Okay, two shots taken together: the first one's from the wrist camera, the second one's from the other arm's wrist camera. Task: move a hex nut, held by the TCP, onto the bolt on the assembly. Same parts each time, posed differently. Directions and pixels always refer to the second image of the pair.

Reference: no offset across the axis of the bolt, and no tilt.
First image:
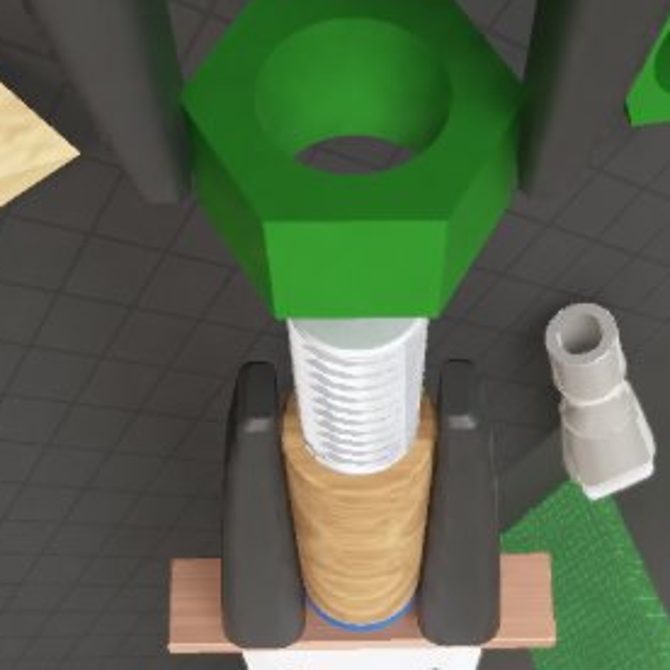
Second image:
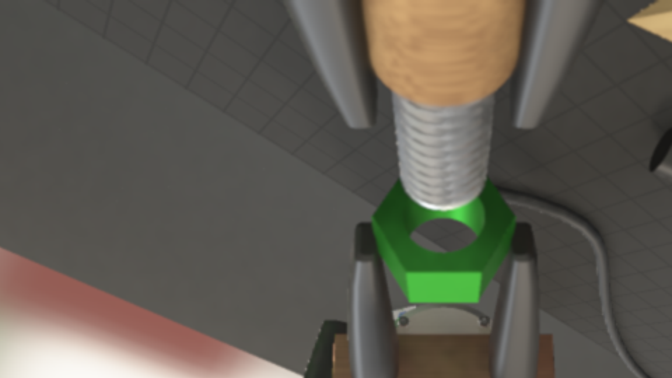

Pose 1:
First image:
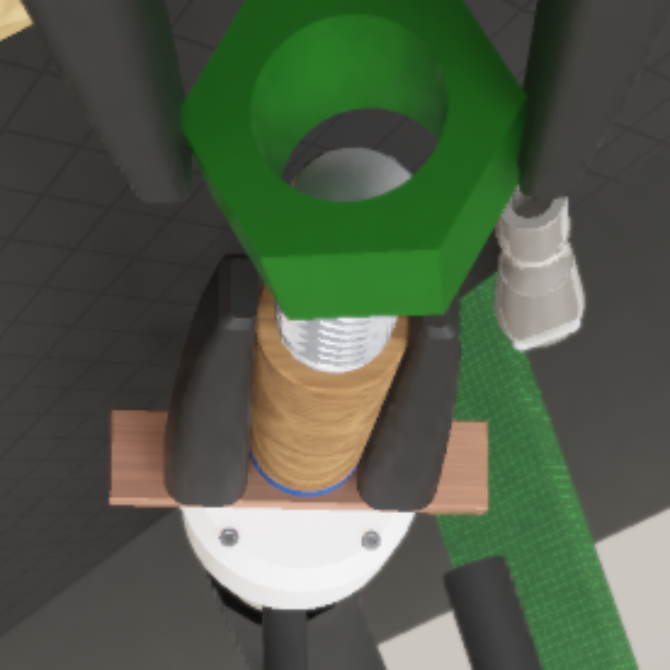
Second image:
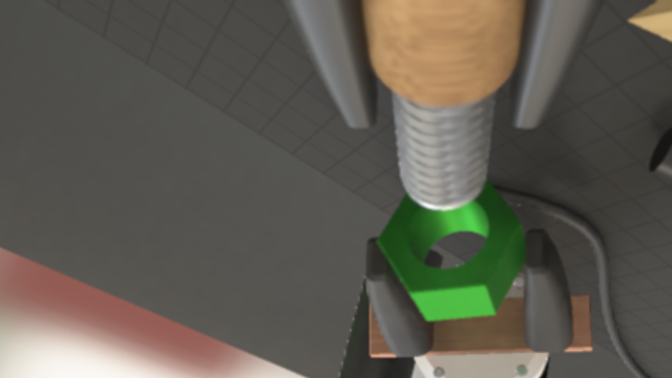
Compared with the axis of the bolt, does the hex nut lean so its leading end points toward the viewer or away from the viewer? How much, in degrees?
Away, 1°
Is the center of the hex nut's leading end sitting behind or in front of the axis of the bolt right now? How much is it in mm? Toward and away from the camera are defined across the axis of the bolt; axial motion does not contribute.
In front, 5 mm

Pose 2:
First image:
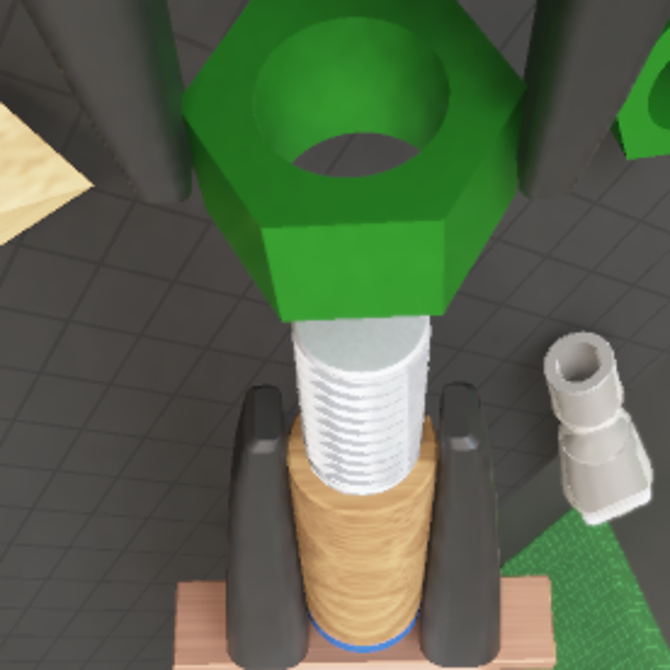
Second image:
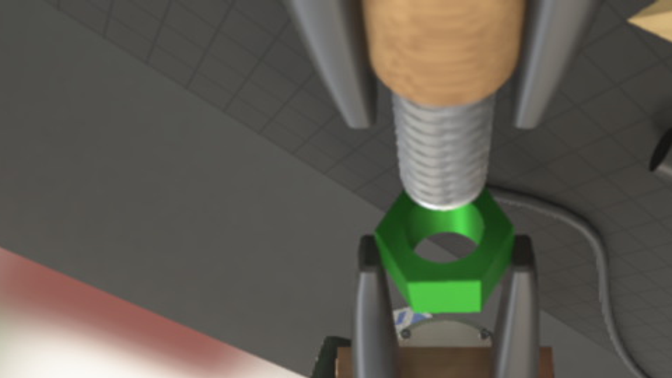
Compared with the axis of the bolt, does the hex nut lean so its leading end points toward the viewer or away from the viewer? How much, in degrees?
Away, 3°
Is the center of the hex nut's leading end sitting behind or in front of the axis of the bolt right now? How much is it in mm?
0 mm

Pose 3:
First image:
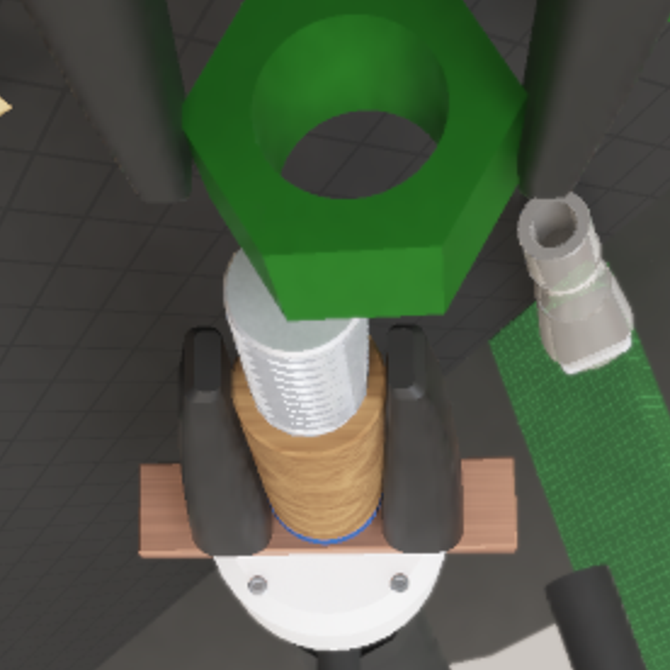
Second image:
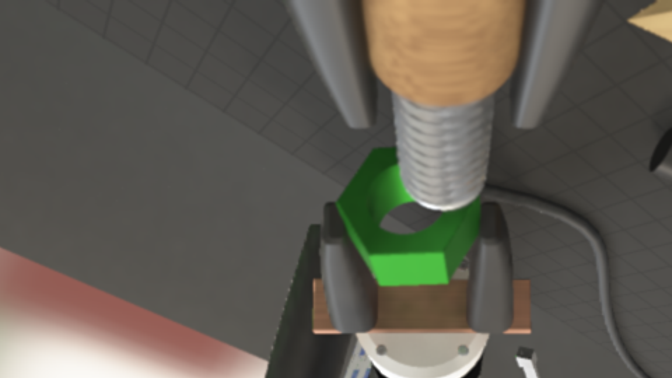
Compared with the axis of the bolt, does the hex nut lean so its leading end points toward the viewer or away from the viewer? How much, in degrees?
0°
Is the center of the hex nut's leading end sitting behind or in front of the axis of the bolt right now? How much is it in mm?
Behind, 5 mm

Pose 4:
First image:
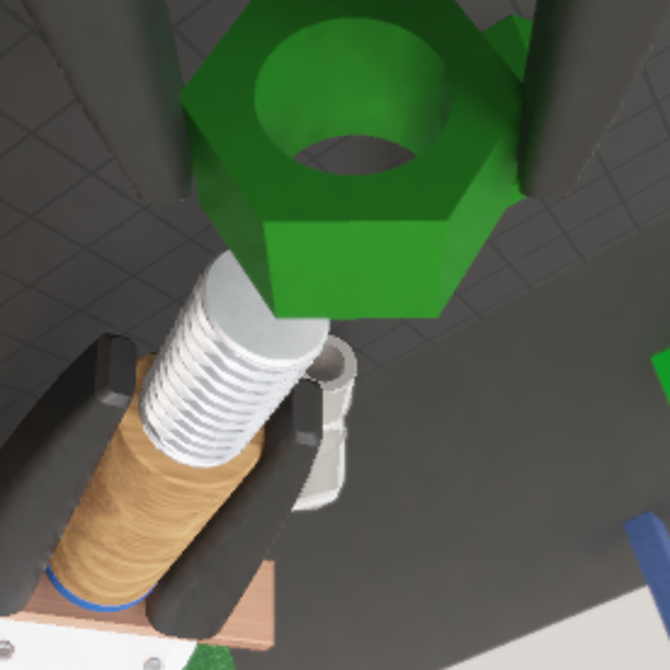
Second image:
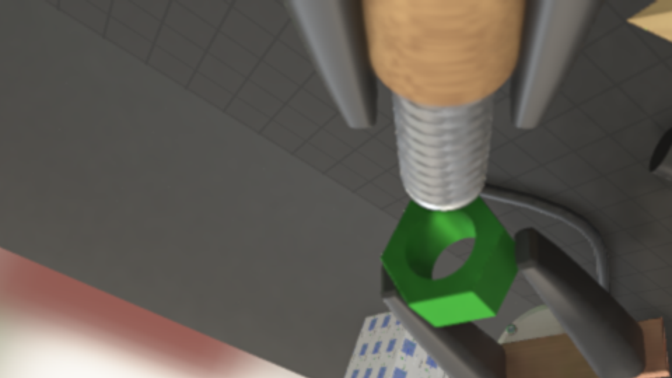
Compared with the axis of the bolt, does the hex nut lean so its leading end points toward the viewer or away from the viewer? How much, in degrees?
Toward, 1°
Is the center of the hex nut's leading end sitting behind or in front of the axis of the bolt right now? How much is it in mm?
In front, 3 mm
